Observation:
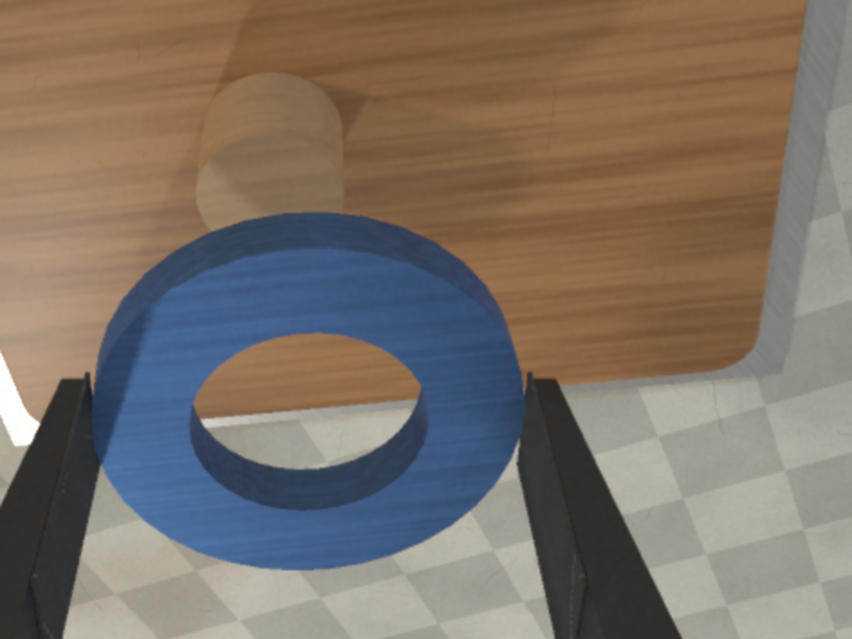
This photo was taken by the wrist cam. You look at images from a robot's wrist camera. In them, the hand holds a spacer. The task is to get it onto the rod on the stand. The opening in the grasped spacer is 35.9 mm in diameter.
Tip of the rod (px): x=270, y=197
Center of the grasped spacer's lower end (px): x=306, y=386
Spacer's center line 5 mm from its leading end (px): x=308, y=408
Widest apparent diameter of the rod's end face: 148 px
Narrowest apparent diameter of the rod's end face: 119 px
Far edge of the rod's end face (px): x=269, y=255
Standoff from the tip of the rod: 32 mm
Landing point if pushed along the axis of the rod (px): x=307, y=256
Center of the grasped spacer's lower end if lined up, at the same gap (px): x=264, y=326
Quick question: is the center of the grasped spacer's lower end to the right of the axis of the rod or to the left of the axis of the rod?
Right
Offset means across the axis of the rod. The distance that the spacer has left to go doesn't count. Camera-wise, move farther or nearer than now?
Nearer
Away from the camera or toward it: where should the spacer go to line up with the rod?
Toward it
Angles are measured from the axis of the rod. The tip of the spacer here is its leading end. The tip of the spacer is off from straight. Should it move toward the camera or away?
toward
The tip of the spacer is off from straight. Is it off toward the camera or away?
away
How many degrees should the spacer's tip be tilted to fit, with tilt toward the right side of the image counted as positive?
3.0°
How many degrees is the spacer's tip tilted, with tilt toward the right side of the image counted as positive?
-3.0°
